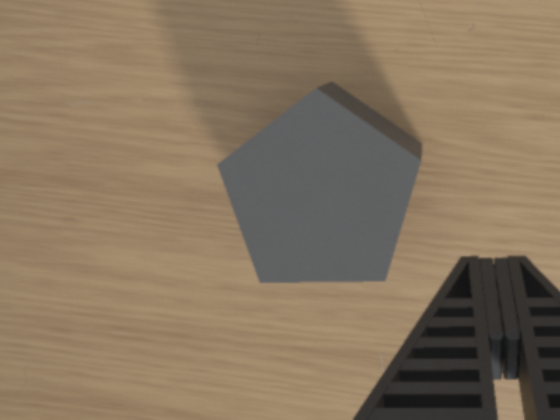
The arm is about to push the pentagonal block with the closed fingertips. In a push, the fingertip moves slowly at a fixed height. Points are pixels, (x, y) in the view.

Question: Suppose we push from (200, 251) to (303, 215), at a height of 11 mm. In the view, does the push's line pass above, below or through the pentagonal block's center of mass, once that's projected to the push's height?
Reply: Below it

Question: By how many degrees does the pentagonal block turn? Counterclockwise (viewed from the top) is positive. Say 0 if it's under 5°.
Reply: 29
